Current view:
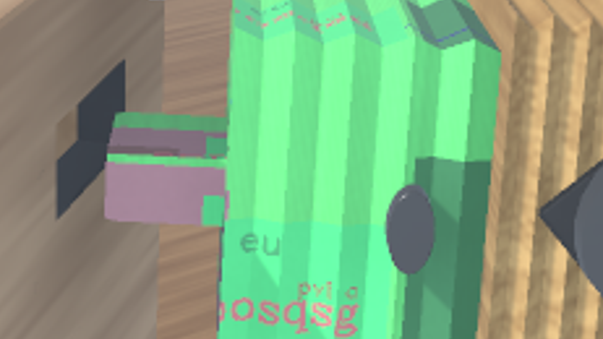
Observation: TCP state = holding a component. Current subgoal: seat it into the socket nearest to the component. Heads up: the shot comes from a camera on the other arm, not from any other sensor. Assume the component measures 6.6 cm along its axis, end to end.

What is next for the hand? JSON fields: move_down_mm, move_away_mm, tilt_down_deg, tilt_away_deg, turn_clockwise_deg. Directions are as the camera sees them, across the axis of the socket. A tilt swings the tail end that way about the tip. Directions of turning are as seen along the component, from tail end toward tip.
{"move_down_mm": -2.1, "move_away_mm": 0.7, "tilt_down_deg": 4, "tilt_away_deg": -14, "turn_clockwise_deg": -7}

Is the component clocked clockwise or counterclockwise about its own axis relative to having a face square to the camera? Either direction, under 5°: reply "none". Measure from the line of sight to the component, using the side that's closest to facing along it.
Counterclockwise

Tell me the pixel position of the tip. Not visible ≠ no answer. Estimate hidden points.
(110, 163)

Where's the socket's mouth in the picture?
(92, 136)

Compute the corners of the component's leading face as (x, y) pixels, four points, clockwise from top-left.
(115, 114), (113, 172), (104, 217), (106, 154)

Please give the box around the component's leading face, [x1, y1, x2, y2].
[104, 114, 115, 217]

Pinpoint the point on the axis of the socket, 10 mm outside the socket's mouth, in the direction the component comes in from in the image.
(206, 150)

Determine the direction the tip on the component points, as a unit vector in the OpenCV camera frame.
[-1.00, -0.05, -0.02]

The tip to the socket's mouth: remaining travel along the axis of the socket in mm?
2.1 mm

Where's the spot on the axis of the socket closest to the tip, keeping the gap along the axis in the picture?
(115, 139)

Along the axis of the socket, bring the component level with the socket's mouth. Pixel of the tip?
(86, 161)

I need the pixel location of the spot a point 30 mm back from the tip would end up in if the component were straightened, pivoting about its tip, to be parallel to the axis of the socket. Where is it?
(462, 207)

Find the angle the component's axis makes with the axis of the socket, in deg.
14°
